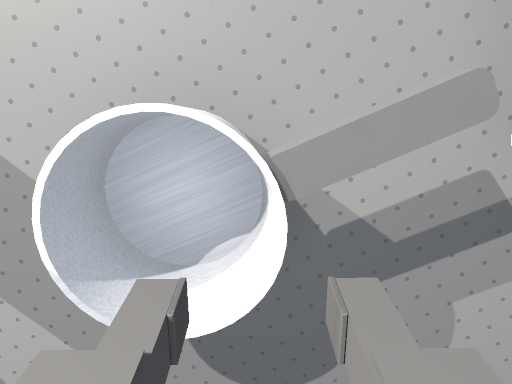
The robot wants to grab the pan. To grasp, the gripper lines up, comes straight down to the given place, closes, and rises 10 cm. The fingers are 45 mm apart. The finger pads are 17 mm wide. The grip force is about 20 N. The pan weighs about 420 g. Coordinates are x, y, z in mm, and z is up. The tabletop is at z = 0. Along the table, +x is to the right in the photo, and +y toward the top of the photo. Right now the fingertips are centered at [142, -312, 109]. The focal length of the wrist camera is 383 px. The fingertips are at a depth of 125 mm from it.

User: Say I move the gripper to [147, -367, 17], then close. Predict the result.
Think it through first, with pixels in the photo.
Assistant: Open fingertips: [227, 293] and [302, 292]
Their height above the table: 17 mm
Way in: a finger hits the pan at [218, 327].
Answer: A finger hits the pan on the way in.

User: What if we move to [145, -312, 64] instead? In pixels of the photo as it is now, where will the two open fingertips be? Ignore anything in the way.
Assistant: [211, 241] and [314, 240]

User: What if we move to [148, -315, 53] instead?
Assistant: [221, 238] and [317, 237]
